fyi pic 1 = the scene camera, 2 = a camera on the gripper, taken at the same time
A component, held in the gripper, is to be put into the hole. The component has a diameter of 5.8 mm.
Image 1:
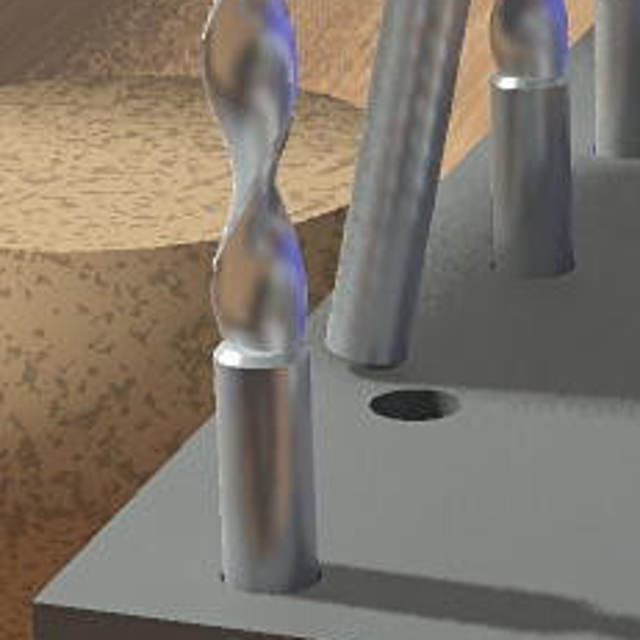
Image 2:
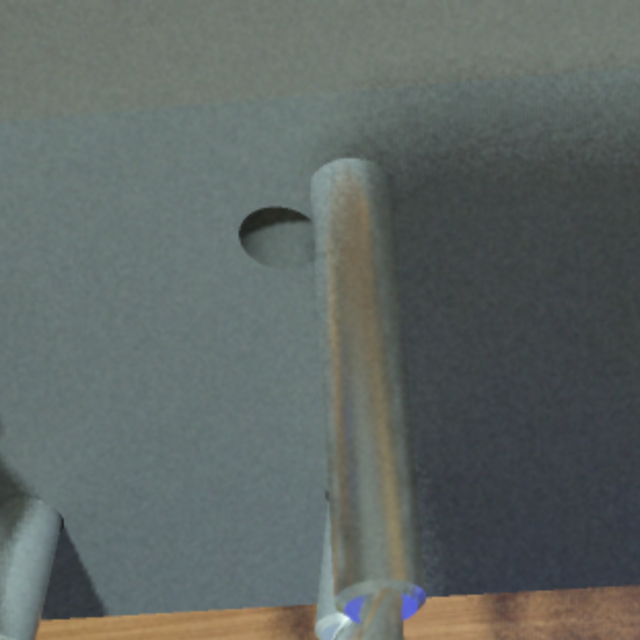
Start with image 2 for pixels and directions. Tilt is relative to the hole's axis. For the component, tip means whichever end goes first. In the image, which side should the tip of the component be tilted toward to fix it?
Right

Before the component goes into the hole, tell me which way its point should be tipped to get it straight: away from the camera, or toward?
Away

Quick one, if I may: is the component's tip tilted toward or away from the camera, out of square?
Toward

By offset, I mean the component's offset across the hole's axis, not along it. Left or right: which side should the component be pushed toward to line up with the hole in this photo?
left

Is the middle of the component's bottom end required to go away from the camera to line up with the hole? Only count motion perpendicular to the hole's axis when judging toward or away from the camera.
yes

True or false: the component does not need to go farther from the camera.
False

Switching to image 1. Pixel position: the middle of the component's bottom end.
[364, 358]

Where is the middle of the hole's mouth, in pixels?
[415, 404]

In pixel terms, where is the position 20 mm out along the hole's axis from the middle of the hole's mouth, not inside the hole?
[406, 129]

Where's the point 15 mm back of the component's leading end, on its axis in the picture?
[399, 159]

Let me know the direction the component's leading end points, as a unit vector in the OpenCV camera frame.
[-0.10, 0.96, 0.27]

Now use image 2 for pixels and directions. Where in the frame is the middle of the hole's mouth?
[280, 238]

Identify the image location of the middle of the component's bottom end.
[350, 179]

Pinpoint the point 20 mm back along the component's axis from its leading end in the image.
[367, 413]

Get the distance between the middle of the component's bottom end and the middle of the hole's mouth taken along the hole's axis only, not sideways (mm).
0.6

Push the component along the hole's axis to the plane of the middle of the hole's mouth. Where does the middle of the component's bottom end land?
[351, 174]

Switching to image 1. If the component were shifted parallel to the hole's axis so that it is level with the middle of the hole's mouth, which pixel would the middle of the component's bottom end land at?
[364, 366]

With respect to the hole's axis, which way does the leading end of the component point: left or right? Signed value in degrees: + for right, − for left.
-11

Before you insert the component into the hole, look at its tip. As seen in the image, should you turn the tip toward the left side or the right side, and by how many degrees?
The right side, 11 degrees
